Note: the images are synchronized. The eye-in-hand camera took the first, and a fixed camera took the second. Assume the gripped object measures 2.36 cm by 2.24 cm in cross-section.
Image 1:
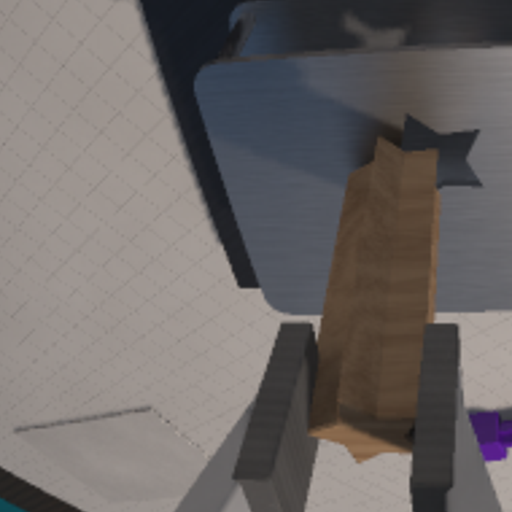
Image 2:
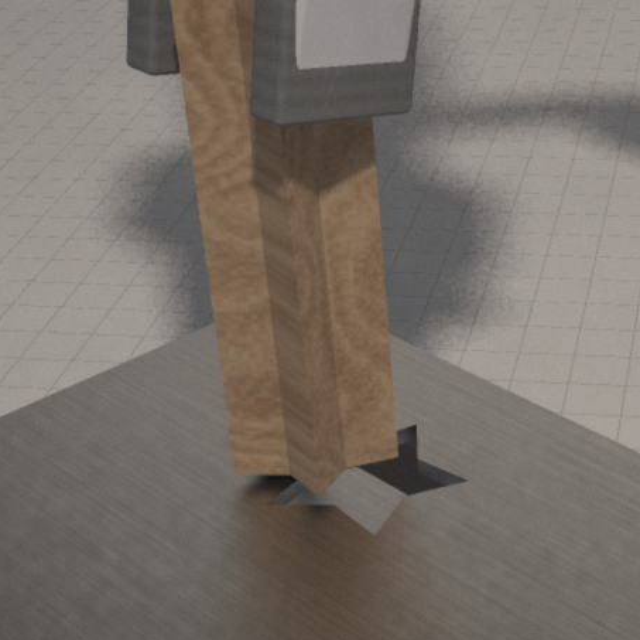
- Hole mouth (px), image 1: (431, 160)
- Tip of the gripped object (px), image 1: (398, 171)
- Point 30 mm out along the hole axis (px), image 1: (425, 249)
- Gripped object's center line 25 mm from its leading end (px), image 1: (389, 244)
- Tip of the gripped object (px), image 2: (316, 453)
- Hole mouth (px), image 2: (365, 474)
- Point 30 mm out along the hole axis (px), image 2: (348, 290)
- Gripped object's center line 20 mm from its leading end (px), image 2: (303, 334)
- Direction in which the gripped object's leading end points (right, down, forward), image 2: [0.02, 0.87, 0.50]
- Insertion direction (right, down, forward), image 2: [0.02, 0.87, 0.50]
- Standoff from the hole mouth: 1 mm
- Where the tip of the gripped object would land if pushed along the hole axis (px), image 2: (317, 460)
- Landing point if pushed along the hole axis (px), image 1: (399, 168)
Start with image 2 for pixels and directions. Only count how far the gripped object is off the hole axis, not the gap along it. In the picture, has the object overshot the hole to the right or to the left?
It has overshot to the left.
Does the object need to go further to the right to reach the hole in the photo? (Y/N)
Y
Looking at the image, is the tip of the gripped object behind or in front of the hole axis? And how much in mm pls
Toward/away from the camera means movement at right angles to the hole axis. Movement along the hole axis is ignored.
5 mm behind
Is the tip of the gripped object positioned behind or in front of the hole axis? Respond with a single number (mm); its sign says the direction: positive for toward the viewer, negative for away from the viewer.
-5
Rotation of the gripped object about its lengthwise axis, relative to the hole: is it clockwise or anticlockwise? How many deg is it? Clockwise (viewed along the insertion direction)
2 deg clockwise
